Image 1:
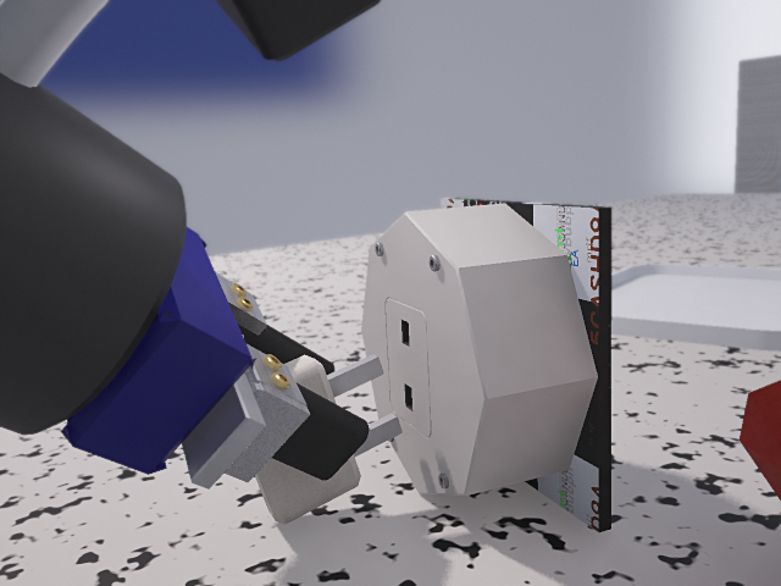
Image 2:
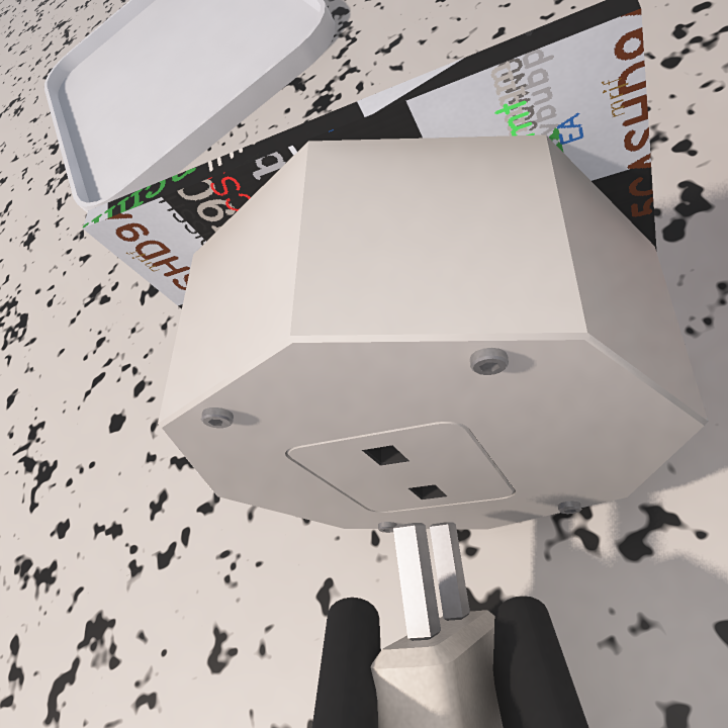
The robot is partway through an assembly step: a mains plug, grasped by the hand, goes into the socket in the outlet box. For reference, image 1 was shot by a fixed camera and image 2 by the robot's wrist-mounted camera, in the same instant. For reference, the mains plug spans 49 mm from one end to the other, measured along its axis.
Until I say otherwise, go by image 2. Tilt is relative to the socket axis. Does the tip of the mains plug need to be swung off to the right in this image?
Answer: Yes.

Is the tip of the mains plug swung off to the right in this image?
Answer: No.

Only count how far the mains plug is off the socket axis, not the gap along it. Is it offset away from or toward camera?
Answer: Away

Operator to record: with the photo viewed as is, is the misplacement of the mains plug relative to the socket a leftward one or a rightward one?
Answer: Rightward

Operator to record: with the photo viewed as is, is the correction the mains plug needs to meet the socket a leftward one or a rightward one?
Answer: Leftward

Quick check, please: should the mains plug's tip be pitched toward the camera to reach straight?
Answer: No

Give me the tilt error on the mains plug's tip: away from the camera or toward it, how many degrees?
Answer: Toward the camera, 14°

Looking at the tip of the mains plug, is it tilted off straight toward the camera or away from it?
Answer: Toward
